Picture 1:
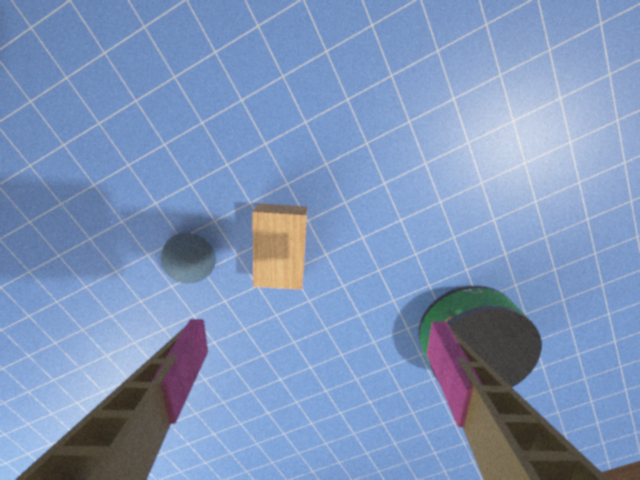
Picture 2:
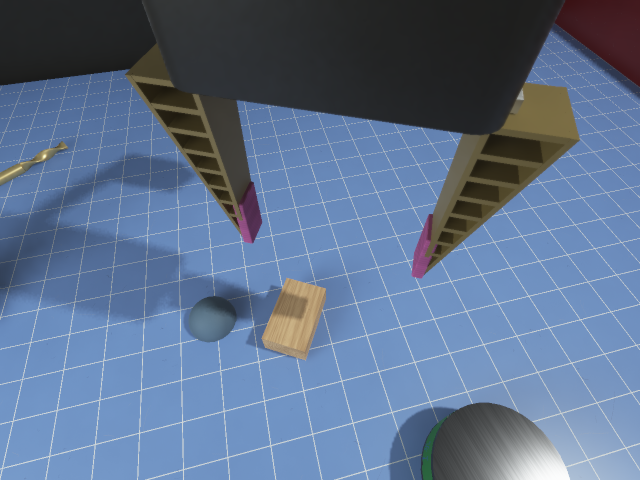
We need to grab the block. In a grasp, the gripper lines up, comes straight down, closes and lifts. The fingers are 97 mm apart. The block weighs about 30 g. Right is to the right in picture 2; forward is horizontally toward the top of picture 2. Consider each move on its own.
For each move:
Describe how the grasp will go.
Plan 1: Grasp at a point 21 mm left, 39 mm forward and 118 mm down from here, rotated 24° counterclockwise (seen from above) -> It slips out as the fingers close.
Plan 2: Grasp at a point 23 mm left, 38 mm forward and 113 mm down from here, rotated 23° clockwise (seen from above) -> It slips out as the fingers close.
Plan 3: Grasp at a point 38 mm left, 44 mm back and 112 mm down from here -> The fingers miss it, and close on air.
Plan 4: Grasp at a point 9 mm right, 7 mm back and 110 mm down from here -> A finger hits the block on the way in.
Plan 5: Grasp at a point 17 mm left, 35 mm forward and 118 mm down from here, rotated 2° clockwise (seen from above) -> It's held firmly, and lifts cleanly.
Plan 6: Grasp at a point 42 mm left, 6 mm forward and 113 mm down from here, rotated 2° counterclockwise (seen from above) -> A finger hits the dome on the way in.
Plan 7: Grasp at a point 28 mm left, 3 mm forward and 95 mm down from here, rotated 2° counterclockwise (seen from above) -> The fingers miss it, and close on air.
